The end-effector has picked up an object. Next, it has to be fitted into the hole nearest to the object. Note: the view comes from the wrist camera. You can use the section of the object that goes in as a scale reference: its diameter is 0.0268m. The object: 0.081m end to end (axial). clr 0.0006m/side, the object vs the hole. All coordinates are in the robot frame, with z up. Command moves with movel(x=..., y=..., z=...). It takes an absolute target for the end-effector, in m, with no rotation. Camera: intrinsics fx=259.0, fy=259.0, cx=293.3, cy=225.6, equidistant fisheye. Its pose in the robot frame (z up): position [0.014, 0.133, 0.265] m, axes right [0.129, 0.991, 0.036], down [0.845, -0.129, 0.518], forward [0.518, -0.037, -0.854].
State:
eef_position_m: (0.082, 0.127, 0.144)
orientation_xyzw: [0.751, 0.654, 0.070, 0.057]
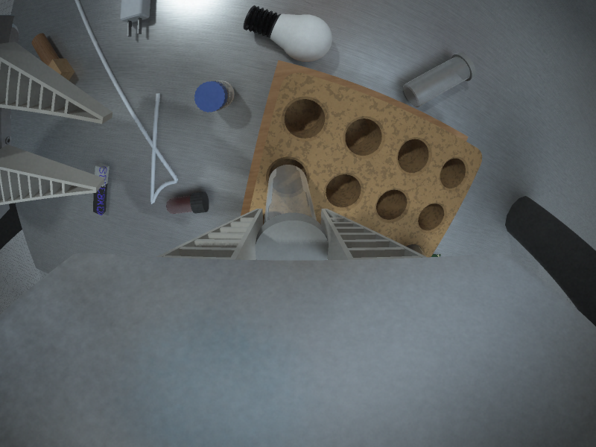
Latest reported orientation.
[0.751, 0.654, 0.070, 0.057]
